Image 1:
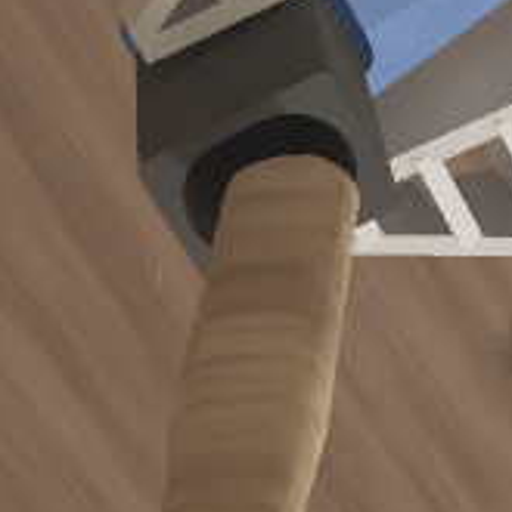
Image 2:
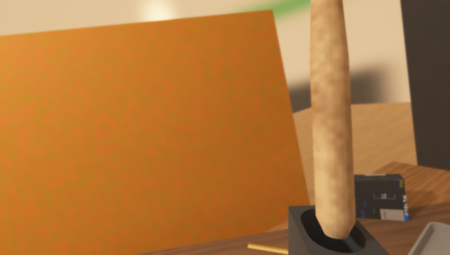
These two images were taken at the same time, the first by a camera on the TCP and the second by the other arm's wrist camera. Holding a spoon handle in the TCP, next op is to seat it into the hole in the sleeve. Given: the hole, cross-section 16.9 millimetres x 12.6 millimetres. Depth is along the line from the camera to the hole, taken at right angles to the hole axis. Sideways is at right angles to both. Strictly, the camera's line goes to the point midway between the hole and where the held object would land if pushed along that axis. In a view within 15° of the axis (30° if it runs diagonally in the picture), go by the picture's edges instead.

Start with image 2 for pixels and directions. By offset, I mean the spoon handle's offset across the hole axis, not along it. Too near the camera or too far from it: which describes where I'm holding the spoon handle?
Too near the camera.

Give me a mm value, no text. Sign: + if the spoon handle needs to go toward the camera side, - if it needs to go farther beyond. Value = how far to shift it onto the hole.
-2

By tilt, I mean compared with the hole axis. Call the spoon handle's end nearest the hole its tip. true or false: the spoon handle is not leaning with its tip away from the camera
true

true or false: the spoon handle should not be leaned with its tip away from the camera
false

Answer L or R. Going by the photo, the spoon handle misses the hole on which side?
R

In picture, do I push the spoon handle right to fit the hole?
No

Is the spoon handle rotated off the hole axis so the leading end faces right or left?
Right

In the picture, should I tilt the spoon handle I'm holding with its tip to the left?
Yes

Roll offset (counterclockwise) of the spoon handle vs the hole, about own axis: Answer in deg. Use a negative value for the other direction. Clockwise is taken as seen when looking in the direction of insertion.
-20

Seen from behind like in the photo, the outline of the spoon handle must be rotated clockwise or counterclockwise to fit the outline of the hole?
counterclockwise
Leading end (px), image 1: (295, 178)
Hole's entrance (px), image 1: (269, 186)
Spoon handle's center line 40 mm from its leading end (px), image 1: (248, 427)
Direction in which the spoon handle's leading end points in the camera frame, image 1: [0.08, -0.54, 0.84]
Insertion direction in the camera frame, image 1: [-0.09, -0.47, 0.88]
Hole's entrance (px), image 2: (330, 227)
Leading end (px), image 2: (335, 231)
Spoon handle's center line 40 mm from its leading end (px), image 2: (328, 59)
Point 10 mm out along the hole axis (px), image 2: (331, 188)
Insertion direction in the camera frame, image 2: [0.05, 0.98, 0.17]
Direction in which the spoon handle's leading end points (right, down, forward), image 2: [0.03, 1.00, -0.01]
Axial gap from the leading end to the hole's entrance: 1 mm
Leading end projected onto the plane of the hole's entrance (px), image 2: (334, 234)
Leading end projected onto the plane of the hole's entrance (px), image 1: (295, 174)

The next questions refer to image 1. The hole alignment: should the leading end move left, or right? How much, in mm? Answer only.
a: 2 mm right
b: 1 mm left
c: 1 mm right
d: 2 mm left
d

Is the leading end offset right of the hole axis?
Yes

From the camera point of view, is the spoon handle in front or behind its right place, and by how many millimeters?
In front, 1 mm

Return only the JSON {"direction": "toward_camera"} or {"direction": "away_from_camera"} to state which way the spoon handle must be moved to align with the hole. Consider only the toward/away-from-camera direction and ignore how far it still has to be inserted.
{"direction": "away_from_camera"}
